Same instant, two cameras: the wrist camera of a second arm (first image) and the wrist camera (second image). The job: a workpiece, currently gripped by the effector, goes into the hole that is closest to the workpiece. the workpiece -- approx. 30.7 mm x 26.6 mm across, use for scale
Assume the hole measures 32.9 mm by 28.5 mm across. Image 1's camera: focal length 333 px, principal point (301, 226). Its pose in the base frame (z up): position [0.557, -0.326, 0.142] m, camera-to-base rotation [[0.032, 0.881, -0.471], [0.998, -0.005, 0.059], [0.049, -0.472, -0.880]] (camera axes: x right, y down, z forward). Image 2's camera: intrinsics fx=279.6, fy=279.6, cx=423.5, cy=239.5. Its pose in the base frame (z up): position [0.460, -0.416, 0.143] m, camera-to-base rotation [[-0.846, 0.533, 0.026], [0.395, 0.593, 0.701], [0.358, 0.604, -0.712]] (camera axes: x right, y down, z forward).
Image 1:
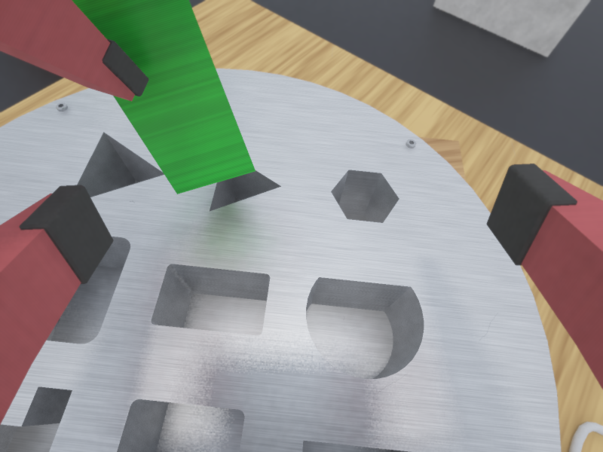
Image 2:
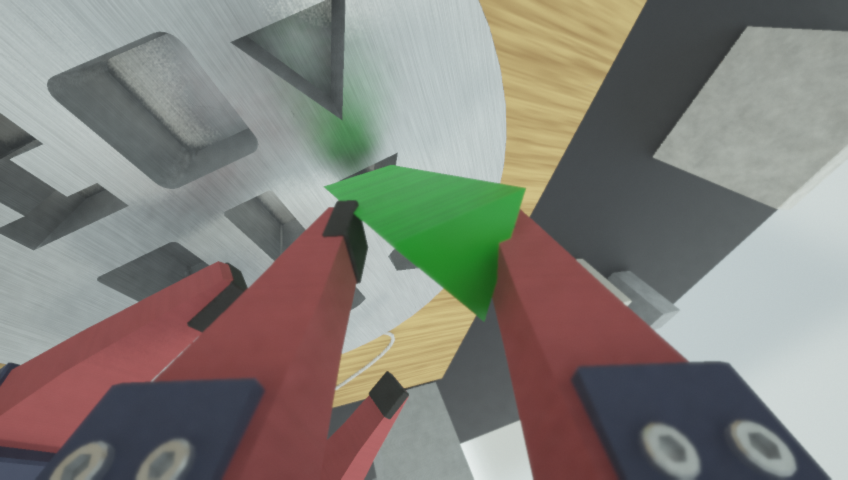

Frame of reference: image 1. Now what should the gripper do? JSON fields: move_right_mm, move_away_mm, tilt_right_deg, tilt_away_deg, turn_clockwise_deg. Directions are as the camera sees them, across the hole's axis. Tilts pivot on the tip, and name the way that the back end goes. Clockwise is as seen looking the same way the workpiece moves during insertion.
{"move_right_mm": 7.9, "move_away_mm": 3.2, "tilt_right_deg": 10, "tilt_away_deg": -18, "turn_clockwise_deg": -12}
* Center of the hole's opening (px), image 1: (238, 181)
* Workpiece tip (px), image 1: (216, 169)
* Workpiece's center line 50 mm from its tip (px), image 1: (147, 30)
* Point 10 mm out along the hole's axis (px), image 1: (236, 167)
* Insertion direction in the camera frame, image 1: [-0.05, 0.47, 0.88]
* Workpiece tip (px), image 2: (365, 195)
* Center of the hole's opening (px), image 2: (374, 183)
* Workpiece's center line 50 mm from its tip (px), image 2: (413, 221)
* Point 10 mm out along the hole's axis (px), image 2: (379, 193)
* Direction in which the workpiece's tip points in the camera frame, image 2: [-0.45, -0.29, 0.84]
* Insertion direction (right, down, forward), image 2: [-0.36, -0.60, 0.71]
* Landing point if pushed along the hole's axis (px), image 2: (358, 178)
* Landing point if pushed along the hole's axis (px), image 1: (222, 191)
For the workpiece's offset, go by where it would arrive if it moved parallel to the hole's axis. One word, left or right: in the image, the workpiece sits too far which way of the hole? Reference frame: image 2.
left
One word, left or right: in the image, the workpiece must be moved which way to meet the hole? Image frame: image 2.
right
